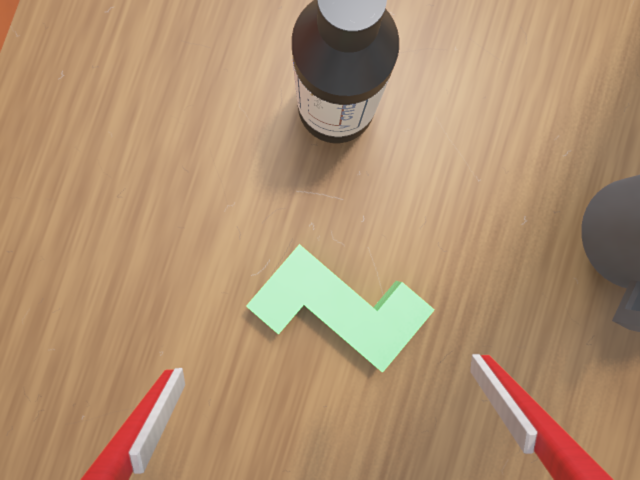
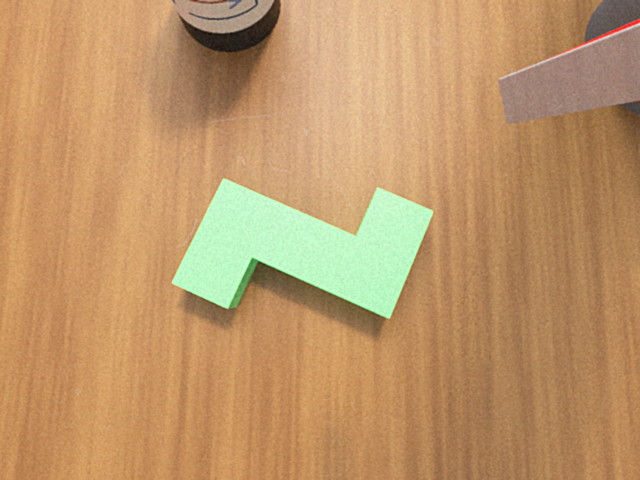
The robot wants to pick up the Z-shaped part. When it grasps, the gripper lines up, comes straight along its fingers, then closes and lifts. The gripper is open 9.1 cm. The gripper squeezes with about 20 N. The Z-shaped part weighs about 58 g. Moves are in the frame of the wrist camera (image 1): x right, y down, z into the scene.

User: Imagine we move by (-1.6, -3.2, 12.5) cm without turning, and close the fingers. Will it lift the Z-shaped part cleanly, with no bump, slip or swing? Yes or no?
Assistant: No
